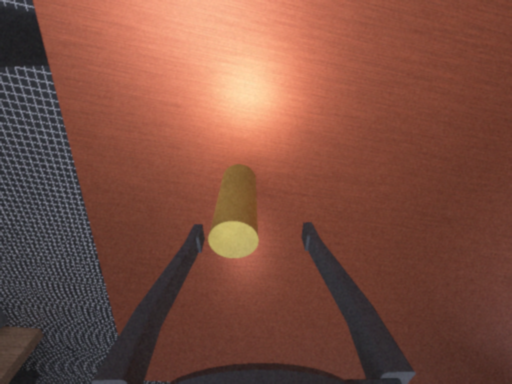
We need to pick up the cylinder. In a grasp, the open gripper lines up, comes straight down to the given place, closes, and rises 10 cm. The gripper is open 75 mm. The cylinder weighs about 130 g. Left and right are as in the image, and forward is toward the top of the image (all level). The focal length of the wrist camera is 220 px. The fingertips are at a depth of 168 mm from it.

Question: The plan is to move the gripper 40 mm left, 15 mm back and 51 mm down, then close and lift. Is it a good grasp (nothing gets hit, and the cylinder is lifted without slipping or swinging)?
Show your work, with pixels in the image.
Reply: Open fingertips: (174, 209) and (250, 208)
Their height above the table: 67 mm
Way in: a finger hits the cylinder at (250, 231).
Answer: No

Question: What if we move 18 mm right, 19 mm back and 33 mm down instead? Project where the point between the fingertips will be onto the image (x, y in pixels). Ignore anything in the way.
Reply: (272, 222)

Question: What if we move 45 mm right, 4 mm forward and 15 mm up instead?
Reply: (318, 239)

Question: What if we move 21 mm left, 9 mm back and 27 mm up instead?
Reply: (222, 268)

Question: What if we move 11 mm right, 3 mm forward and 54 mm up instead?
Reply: (273, 291)

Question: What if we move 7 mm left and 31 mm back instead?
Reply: (245, 258)

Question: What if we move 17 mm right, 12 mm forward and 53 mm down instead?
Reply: (270, 182)

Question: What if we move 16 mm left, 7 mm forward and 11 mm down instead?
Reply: (232, 214)

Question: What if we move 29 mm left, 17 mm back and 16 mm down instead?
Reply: (219, 233)
